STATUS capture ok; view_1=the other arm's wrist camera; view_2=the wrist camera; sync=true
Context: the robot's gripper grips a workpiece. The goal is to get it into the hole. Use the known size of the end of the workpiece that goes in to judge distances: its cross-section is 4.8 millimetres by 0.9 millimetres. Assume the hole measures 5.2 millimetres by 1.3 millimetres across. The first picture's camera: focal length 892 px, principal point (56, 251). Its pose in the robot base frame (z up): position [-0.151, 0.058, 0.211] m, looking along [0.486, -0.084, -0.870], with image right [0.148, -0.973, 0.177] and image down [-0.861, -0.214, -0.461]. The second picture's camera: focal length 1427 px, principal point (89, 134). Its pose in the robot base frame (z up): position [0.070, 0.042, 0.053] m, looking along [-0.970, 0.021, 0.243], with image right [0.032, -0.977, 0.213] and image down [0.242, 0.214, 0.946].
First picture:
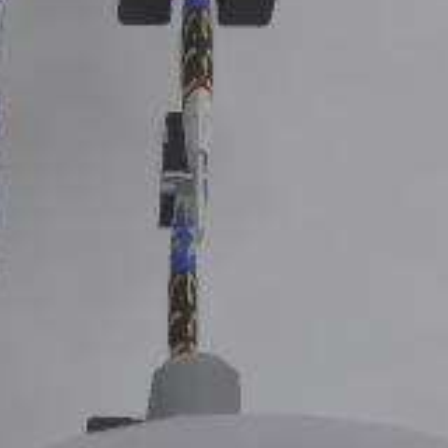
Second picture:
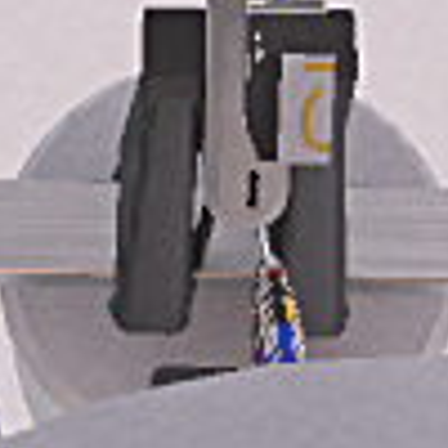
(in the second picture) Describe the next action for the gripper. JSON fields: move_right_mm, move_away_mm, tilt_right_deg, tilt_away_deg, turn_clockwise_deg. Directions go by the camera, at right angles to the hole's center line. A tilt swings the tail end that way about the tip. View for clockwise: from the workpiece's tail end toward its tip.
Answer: {"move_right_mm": 0.0, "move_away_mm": 0.0, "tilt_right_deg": 0, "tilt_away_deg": 0, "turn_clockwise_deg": 0}
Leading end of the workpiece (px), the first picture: (199, 236)
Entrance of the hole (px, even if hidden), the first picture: (201, 364)
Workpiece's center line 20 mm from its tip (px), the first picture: (197, 115)
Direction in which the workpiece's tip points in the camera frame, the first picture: [-0.06, 0.90, -0.44]
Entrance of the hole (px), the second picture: (253, 190)
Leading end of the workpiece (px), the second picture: (261, 243)
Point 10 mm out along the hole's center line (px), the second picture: (257, 218)
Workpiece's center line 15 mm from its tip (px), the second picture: (269, 297)
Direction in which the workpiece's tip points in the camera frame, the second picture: [0.06, -0.30, 0.95]
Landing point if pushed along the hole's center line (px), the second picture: (253, 190)
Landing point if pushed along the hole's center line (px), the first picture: (201, 364)
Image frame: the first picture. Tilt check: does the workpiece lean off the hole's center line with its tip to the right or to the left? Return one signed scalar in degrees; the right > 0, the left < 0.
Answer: 0
